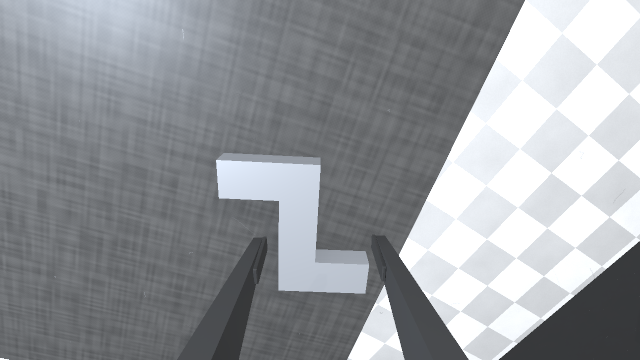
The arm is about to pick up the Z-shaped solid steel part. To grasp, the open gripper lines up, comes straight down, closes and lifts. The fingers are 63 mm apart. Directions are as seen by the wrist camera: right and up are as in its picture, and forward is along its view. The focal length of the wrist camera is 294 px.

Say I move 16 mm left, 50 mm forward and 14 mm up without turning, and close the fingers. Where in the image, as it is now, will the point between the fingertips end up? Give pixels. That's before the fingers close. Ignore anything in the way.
(299, 210)

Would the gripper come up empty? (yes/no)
no

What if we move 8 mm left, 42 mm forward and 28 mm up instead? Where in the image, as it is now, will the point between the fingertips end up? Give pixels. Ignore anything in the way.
(308, 192)

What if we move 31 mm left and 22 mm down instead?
(268, 277)

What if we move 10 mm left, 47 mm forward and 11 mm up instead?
(306, 214)

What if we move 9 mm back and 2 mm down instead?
(319, 248)

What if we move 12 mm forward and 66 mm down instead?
(319, 340)

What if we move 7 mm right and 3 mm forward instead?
(330, 240)

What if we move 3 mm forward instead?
(319, 241)

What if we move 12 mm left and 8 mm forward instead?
(299, 239)
